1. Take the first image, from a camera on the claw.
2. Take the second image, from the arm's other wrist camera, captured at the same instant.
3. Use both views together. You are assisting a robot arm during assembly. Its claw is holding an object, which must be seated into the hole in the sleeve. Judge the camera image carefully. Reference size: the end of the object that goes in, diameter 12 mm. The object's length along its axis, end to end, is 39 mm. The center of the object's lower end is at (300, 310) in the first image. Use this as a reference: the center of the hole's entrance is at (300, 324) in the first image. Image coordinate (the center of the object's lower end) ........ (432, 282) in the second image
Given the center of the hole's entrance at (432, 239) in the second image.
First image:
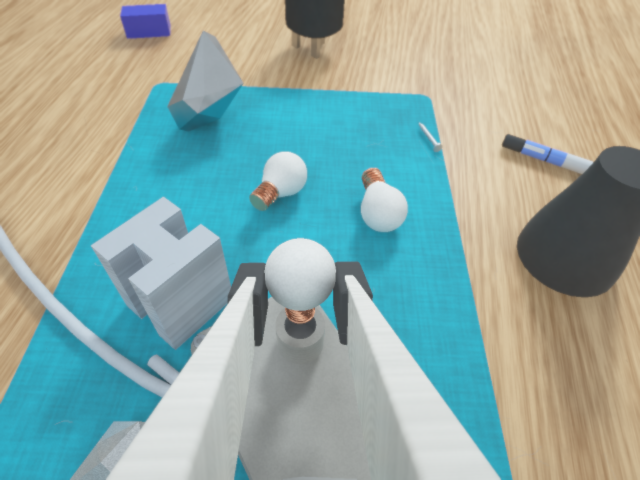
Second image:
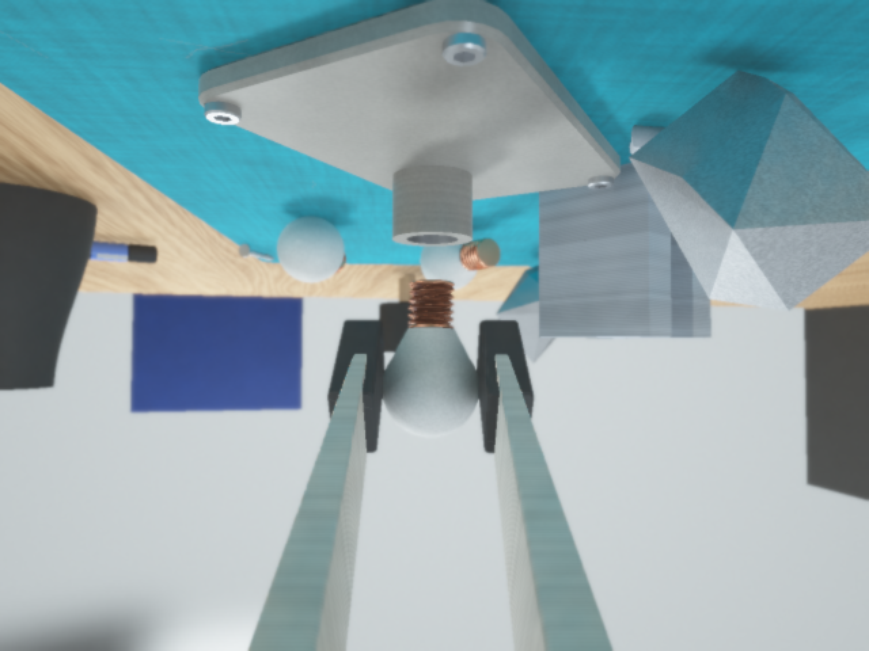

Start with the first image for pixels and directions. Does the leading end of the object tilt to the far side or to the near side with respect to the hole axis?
Far side
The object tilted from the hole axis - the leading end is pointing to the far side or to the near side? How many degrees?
3 deg to the far side
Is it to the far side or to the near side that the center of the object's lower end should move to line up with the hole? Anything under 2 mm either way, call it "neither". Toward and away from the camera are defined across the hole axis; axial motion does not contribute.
neither
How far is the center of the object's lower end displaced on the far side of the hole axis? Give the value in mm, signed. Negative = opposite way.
0.2
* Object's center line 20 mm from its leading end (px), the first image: (300, 284)
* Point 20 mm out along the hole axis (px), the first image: (300, 298)
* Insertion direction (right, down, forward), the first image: [-0.03, 0.63, 0.78]
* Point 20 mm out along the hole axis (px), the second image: (431, 317)
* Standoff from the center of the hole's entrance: 11.0 mm
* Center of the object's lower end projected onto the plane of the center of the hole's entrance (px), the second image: (432, 239)
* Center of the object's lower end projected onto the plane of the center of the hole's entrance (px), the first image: (300, 323)
